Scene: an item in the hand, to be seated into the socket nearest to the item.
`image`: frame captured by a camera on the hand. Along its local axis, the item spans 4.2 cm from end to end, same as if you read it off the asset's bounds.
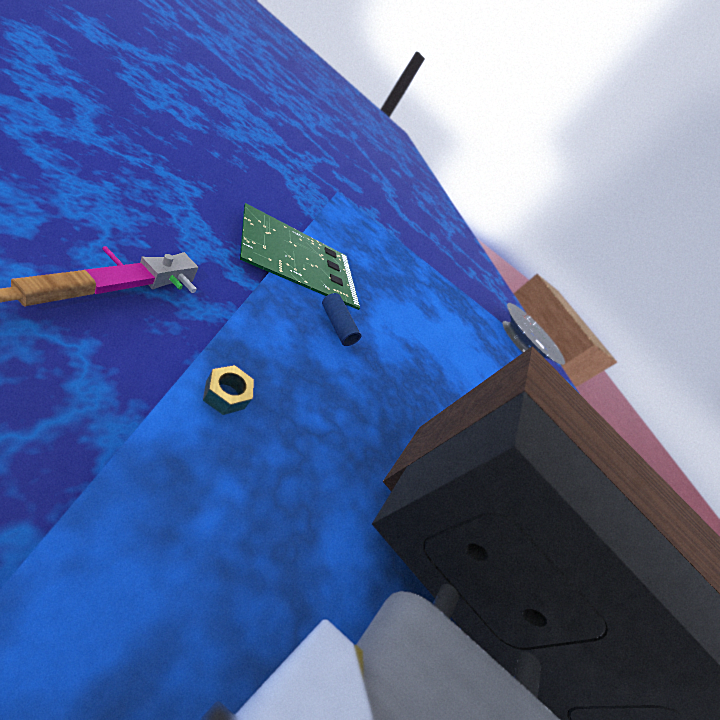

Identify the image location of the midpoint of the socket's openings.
[505, 584]
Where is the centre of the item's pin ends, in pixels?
[487, 623]
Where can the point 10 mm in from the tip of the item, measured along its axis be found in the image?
[476, 663]
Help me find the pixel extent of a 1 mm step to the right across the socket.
5.0
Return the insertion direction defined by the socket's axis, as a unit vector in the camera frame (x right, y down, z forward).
[0.47, -0.32, 0.82]
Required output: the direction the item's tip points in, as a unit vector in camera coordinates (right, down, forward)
[0.55, -0.14, 0.82]
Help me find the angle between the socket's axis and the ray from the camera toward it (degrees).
50
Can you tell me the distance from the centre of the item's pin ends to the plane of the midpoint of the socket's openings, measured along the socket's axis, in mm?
6.9
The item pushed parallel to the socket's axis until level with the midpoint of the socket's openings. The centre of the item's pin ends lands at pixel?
[492, 596]
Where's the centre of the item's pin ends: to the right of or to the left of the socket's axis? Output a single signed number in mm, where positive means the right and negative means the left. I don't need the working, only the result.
-2.3
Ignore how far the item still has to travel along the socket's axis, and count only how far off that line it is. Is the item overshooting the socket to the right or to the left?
left
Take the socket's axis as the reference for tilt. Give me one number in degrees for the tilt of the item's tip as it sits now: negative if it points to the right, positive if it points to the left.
-5°
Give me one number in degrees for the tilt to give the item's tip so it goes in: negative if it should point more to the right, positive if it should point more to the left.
+5°
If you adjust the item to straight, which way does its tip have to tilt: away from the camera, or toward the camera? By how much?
Toward the camera, 10 degrees
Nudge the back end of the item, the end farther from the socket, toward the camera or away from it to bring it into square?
Away from it
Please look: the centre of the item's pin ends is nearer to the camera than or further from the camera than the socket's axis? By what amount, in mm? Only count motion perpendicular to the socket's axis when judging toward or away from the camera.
5.4 mm further
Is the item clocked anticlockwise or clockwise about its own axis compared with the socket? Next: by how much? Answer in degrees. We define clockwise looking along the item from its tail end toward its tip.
24° anticlockwise
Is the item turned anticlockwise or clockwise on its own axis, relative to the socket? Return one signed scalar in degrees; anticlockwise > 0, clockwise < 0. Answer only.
+24
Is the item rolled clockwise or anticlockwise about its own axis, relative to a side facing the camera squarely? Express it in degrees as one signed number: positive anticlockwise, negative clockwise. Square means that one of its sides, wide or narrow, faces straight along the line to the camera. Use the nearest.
-14
